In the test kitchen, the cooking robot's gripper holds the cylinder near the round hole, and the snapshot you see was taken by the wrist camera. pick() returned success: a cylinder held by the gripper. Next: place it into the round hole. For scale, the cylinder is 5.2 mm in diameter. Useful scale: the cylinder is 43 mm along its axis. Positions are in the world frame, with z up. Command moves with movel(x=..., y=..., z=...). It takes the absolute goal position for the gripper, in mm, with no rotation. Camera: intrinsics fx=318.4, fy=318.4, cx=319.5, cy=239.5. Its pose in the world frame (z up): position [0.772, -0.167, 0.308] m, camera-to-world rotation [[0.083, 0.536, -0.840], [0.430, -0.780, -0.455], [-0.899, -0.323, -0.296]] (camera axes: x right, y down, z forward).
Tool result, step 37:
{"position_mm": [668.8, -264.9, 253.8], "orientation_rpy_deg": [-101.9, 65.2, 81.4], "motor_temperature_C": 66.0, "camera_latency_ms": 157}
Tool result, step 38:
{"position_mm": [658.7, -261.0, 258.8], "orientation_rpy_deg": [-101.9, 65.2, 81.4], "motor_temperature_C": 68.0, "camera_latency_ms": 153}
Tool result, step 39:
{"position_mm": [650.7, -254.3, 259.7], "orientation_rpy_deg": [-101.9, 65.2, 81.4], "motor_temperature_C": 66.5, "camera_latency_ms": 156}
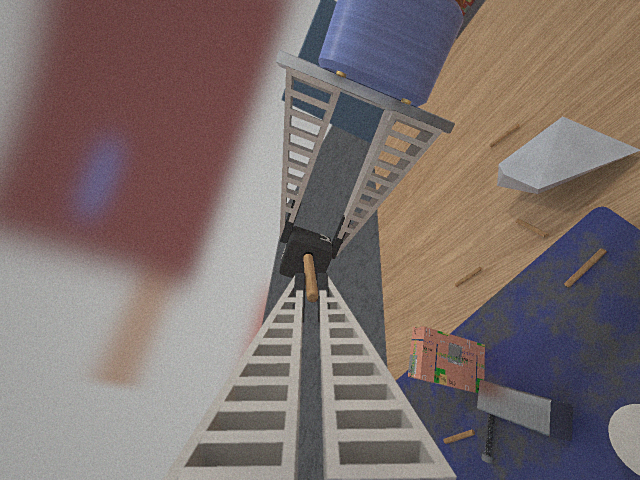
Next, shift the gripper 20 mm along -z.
movel(x=650.7, y=-254.3, z=239.7)

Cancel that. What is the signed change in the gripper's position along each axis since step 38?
[-8.0, 6.7, 0.9]

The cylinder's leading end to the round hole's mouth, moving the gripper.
movel(x=643.5, y=-257.7, z=257.4)
